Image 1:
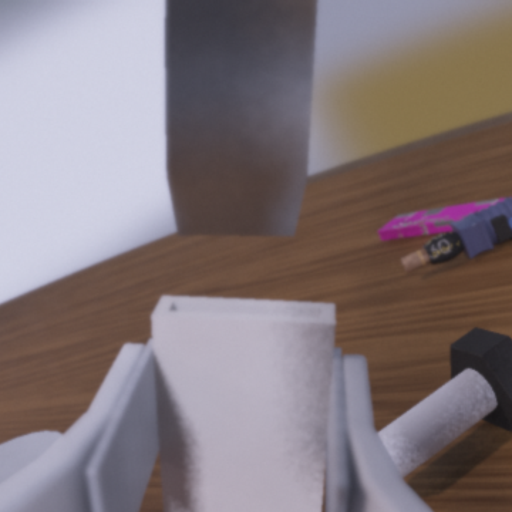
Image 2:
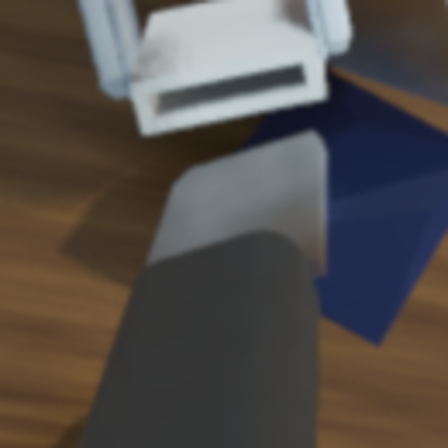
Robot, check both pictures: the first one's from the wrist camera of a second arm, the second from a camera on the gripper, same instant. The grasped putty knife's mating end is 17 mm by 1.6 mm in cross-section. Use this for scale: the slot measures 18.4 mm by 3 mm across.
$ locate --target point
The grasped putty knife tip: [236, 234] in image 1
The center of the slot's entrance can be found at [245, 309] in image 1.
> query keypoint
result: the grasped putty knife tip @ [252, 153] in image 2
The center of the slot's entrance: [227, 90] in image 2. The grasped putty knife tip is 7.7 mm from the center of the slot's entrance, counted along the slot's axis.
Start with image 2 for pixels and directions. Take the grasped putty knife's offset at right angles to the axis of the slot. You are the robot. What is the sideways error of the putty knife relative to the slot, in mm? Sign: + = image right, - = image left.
+3 mm
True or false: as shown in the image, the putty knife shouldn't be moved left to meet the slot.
False
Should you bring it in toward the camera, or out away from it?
In toward the camera
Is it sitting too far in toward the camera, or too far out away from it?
Too far out away from it
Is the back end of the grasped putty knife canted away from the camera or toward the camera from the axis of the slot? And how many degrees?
toward, 5°
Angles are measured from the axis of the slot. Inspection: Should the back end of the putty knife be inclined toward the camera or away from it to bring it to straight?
The back end should be inclined 5° away from the camera.
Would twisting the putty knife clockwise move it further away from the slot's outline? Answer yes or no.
No
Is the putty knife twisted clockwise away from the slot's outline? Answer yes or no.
No
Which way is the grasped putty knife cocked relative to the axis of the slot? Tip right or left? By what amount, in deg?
right, 2°
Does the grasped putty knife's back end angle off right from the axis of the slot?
no
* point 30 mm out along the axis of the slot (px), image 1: [251, 58]
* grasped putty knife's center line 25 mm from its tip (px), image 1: [240, 34]
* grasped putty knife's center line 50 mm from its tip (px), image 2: [228, 284]
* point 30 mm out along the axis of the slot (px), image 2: [218, 173]
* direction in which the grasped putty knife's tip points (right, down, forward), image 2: [0.00, -0.49, 0.87]
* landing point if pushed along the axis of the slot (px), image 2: [253, 132]
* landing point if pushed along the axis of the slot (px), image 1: [235, 291]
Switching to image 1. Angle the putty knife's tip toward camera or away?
toward
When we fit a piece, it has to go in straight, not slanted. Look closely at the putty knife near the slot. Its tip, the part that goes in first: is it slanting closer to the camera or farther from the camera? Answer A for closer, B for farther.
B
